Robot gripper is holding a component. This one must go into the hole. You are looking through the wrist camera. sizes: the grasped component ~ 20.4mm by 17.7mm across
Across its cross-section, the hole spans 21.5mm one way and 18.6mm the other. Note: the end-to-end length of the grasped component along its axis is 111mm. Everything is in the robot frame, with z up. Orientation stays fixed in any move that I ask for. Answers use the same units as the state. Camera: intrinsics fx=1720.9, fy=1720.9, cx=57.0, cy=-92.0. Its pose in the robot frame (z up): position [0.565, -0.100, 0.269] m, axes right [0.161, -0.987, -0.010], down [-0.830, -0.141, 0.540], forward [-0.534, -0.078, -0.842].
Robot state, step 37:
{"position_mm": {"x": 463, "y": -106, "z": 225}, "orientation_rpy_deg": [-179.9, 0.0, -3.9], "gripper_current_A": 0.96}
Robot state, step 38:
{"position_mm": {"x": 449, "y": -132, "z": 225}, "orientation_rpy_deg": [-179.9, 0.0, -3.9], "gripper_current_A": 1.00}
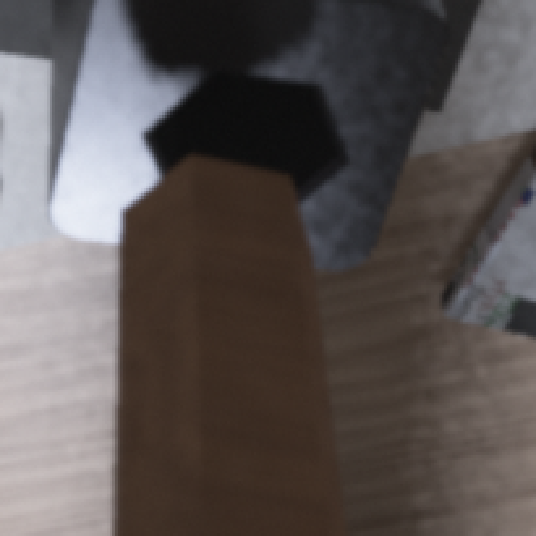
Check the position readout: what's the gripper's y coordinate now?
-132
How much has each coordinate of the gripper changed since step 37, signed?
{"x": -14, "y": -26, "z": 0}
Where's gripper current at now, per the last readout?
1.00 A
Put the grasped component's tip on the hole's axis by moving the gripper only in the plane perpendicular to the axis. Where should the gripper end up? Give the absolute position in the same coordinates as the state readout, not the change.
{"x": 448, "y": -137, "z": 225}
